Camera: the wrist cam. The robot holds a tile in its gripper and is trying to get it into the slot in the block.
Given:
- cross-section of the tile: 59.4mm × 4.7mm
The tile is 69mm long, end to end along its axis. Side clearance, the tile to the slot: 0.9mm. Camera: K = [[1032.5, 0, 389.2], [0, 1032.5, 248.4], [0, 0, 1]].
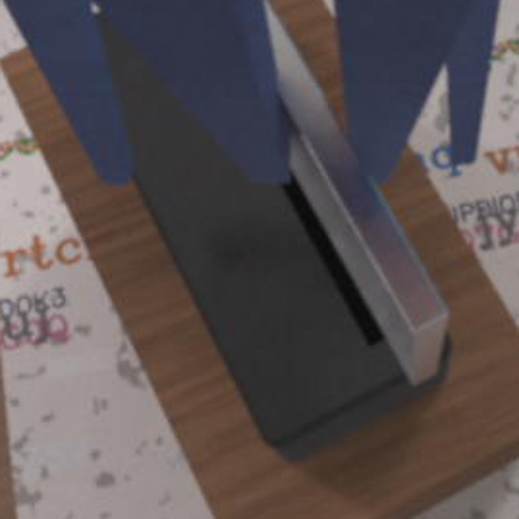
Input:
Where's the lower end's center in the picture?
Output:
(346, 240)

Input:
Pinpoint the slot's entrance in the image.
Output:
(314, 214)

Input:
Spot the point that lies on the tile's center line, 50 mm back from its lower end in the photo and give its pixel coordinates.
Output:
(323, 158)

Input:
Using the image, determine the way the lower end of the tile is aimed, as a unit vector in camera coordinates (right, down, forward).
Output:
[0.02, 0.22, 0.98]

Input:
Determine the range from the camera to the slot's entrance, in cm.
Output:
21.7 cm

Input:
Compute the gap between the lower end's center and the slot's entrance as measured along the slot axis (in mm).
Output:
21.7 mm

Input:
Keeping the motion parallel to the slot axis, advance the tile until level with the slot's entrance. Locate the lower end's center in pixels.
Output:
(352, 272)

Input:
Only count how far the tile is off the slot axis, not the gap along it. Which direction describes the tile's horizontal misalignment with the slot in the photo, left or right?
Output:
Right

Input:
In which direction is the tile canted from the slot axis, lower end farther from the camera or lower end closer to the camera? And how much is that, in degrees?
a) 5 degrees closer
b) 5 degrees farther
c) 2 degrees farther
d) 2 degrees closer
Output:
b

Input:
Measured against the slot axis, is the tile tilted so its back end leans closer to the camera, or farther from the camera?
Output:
Closer

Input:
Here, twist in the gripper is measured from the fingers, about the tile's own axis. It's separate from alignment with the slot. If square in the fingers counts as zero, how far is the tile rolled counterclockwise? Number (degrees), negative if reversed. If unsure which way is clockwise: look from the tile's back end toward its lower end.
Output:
29

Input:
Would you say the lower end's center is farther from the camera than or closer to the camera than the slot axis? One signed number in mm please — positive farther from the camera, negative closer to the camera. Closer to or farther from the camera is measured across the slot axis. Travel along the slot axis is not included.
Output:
-14.3

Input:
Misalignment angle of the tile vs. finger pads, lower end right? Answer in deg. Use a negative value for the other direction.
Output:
1
